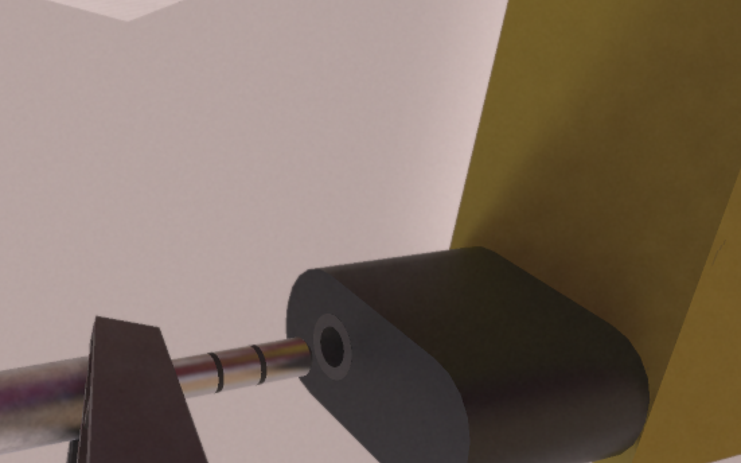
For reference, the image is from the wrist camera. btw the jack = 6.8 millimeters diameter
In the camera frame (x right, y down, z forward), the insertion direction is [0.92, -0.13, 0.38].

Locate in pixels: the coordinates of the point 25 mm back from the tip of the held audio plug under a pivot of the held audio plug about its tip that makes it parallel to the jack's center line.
(165, 380)

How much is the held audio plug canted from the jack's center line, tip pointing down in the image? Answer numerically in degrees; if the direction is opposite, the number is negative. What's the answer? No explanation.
-1

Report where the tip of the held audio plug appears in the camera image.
(305, 355)

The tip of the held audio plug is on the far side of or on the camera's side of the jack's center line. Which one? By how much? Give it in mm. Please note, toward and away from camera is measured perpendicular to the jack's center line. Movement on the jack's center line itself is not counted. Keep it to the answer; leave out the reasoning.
1 mm to the camera's side

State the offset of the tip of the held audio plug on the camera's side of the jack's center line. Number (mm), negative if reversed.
1

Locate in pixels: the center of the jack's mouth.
(332, 346)

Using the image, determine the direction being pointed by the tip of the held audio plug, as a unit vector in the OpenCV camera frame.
[0.92, -0.14, 0.38]

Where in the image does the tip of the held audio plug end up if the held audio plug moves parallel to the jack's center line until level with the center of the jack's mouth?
(335, 350)

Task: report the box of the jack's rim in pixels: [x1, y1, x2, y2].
[320, 326, 344, 367]

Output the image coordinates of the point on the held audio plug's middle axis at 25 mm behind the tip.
(164, 381)

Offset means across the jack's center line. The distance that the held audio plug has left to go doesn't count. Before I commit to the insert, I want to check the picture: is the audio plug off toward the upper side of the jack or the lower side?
It's off toward the lower side in the picture.

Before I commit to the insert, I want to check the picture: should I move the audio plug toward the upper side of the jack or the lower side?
Move it toward the upper side in the picture.

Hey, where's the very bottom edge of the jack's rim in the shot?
(336, 367)
